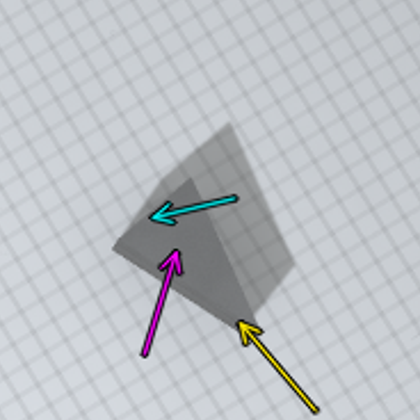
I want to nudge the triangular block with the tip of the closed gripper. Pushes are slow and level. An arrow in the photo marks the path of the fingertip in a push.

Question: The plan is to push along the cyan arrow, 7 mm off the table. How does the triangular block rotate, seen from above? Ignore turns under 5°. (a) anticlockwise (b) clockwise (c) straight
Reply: a
